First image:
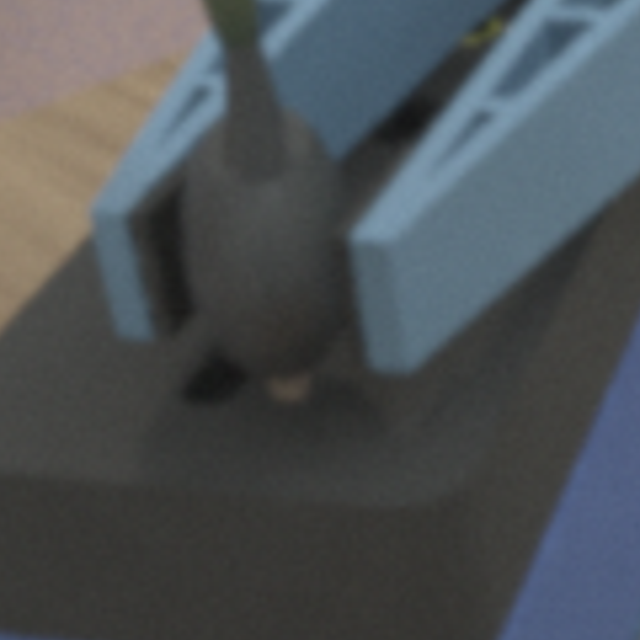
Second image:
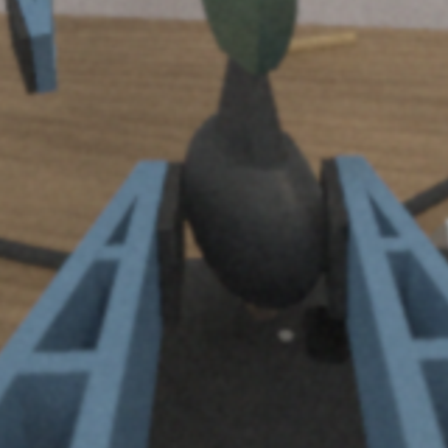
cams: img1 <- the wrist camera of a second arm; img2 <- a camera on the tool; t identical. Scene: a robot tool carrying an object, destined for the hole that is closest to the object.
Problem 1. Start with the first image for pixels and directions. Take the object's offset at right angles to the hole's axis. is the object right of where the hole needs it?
yes
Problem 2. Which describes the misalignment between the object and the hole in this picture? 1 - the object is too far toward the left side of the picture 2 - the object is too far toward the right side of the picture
2
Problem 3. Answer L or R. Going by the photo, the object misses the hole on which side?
R
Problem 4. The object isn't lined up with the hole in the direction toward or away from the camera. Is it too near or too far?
Too near
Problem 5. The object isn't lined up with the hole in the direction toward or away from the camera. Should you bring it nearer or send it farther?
Farther
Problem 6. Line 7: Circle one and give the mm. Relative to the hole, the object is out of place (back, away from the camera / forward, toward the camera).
Forward, toward the camera, 9.4 mm
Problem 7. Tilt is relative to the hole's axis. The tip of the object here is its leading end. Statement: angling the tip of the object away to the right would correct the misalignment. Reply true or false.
true
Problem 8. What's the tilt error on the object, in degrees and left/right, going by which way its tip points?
2° left
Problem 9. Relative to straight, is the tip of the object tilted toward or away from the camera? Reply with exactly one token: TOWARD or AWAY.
TOWARD
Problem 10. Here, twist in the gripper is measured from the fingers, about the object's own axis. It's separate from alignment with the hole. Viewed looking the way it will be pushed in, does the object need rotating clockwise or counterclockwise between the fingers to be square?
clockwise
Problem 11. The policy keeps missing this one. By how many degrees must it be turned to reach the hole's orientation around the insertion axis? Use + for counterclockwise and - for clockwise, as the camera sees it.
-22°
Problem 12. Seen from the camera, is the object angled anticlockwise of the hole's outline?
Yes
